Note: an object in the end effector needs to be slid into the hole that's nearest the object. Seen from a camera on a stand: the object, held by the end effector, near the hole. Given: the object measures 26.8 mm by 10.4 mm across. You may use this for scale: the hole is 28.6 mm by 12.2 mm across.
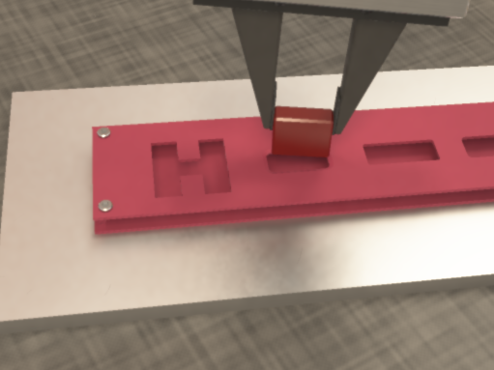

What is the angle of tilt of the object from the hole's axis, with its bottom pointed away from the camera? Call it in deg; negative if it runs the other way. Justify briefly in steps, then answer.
Bottom at (300, 149)
20 mm back along its center line: (303, 116)
If it were straight, that would be at (303, 118)
The difference has a component of 2.4 px away from the camera
At about 1.53 px/mm, that's 2.4 / 1.53 = 1.6 mm
Its tail end leans asin(1.6 / 20) = 5° that way, so its bottom points toward the camera
Final answer: -5
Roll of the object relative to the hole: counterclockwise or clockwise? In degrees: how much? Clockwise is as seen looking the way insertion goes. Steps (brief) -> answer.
Across its bottom, its midline runs from (273, 148) to (327, 151)
Matched to the hole, that would run from (273, 151) to (326, 148)
So it's rolled about 10° clockwise
Final answer: clockwise, 10 degrees
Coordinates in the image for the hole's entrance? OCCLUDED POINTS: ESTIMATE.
(297, 159)
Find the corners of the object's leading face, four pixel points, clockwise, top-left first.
(273, 142), (326, 145), (327, 157), (273, 154)
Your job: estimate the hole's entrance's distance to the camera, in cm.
42.4 cm
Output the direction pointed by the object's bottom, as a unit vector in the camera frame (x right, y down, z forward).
[-0.07, 0.79, 0.61]
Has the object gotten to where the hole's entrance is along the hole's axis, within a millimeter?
no
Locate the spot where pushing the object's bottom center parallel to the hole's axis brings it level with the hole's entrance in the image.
(299, 158)
